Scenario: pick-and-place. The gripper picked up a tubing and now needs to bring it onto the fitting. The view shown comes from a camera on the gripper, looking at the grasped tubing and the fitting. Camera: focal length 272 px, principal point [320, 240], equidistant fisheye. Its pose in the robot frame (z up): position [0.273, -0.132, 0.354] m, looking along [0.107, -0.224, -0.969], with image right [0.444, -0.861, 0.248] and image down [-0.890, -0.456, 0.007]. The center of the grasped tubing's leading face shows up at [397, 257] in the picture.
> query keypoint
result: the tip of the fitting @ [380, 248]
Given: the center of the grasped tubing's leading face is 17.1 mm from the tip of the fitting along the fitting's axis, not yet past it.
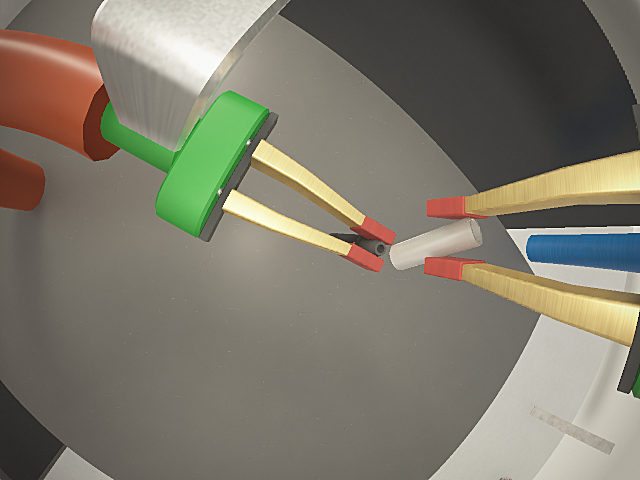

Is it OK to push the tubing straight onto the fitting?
Not yet. Swing the tubing's back end 22° down in the image and 16° towards the camera, pivoting on its leading end. Move the tubing 4.0 mm up in the image and 2.6 mm towards the camera. Then guide it straight on.
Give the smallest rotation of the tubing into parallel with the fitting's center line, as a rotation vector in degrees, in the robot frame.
[-7, -26, -2]
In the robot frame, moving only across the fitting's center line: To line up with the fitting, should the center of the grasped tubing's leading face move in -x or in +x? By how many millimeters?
+x, 2.9 mm
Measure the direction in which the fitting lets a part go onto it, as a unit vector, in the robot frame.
[-0.01, 0.10, -1.00]
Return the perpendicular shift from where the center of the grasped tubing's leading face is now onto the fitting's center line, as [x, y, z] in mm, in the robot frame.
[2.9, 3.7, 0.3]
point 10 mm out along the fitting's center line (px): [388, 249]
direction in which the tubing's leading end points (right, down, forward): [-0.59, 0.30, 0.75]
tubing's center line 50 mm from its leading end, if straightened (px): [457, 267]
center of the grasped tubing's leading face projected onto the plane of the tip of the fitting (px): [383, 255]
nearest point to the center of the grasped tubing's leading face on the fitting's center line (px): [395, 250]
